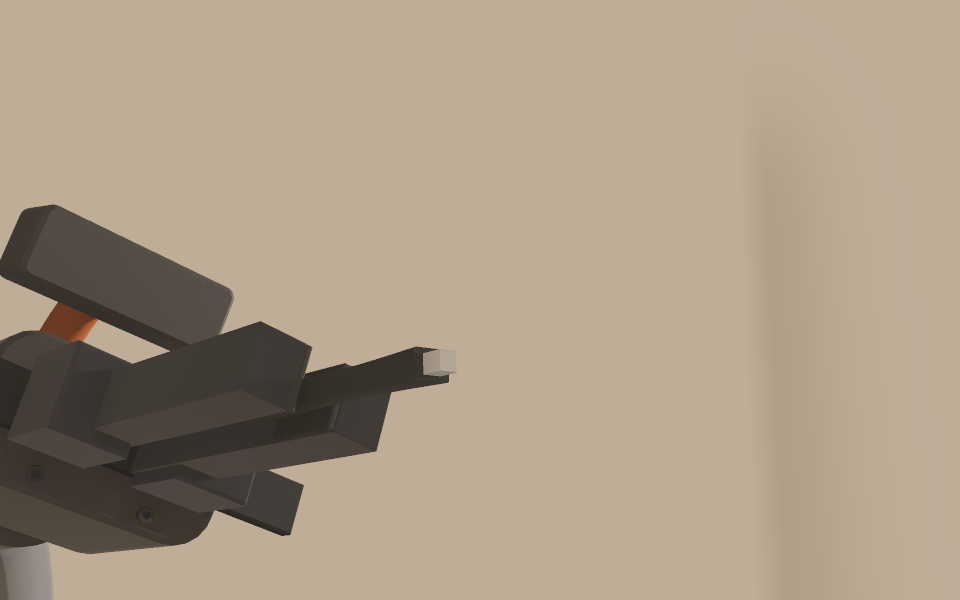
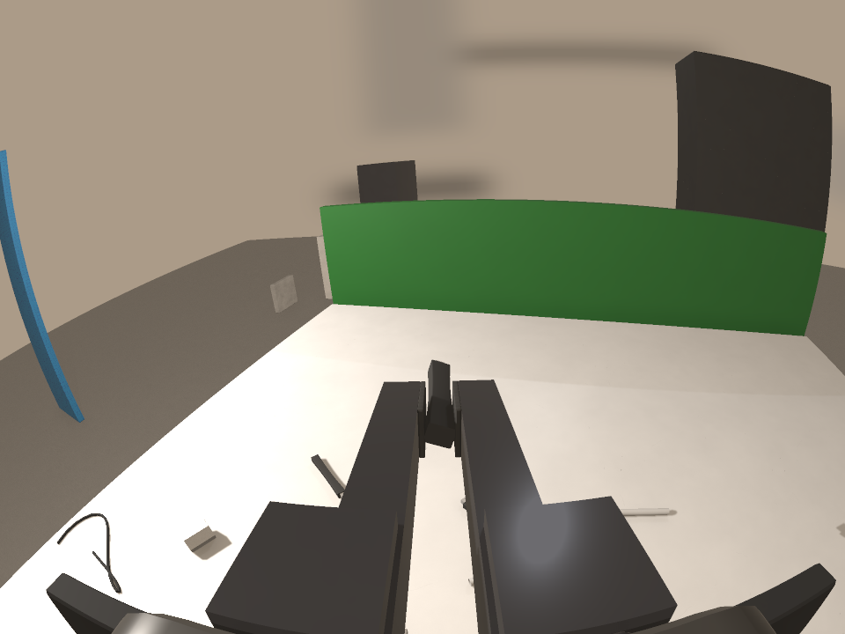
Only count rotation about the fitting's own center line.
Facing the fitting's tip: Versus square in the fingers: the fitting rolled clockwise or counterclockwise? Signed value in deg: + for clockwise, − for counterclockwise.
-18.2
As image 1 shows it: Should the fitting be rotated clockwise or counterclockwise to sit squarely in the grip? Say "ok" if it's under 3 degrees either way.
Clockwise
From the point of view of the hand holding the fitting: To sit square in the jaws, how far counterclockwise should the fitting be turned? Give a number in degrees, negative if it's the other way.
18.2
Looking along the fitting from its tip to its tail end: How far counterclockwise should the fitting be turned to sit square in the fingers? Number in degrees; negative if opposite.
-18.2
